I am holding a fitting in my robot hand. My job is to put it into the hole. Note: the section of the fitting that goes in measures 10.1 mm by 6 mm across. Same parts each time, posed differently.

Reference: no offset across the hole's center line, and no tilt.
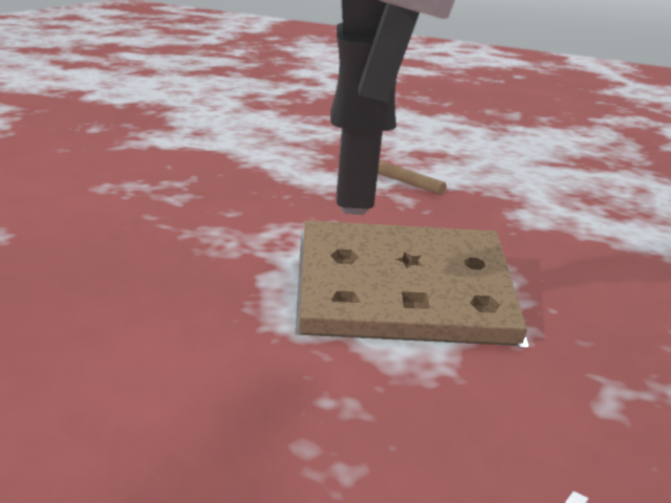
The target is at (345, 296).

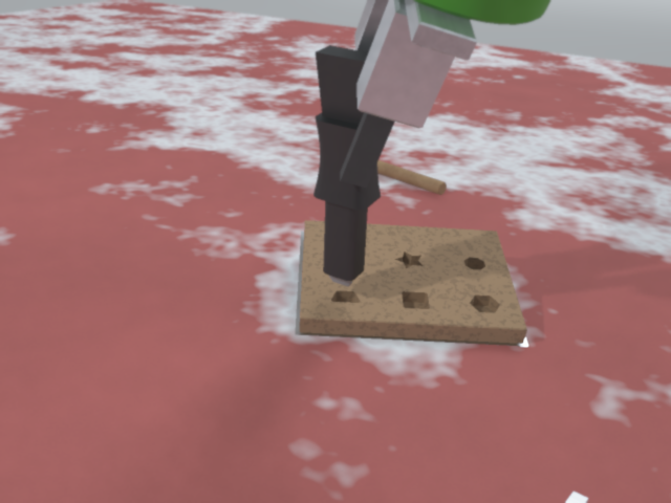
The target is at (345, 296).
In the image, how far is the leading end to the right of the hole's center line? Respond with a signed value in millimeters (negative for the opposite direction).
-1.4
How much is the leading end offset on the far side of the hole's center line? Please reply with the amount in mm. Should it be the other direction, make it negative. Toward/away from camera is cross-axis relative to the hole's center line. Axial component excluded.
-0.1
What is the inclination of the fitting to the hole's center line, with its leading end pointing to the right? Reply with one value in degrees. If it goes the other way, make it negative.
2
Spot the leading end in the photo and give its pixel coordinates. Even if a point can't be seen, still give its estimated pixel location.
(343, 281)

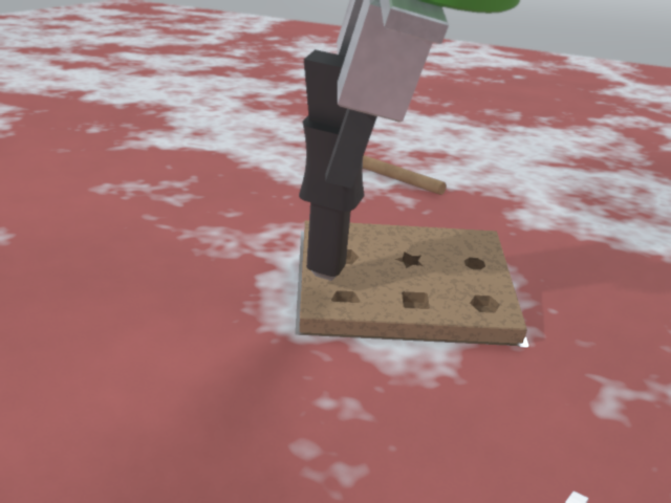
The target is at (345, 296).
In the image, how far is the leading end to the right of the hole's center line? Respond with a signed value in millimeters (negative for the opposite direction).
-8.4
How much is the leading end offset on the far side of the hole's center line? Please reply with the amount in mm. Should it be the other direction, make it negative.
5.7
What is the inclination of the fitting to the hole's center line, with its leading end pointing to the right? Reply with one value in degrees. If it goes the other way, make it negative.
0
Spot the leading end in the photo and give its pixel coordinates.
(325, 275)
